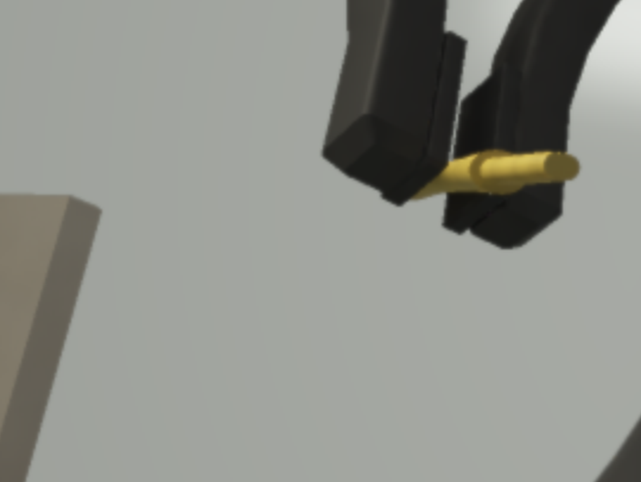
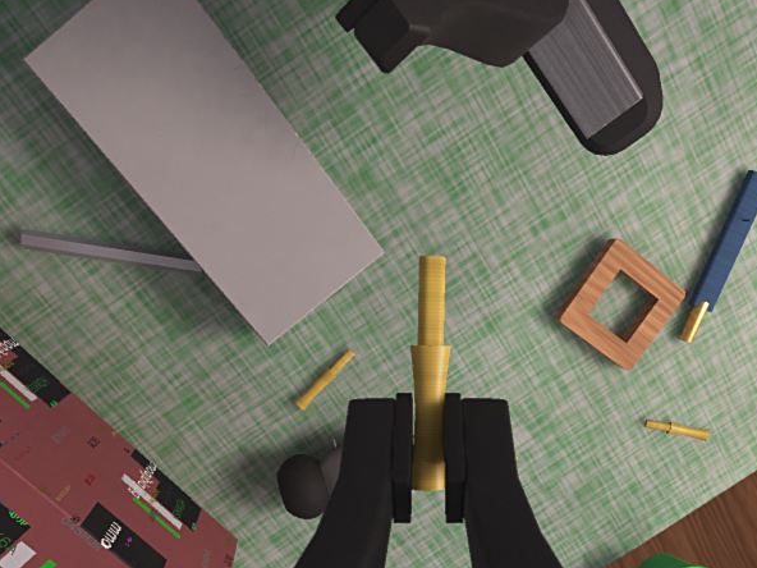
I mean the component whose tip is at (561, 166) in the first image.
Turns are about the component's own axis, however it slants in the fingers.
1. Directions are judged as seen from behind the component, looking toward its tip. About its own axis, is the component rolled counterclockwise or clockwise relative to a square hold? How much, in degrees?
Clockwise, 18°
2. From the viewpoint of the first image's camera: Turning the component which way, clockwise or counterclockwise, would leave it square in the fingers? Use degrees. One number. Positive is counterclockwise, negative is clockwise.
-18
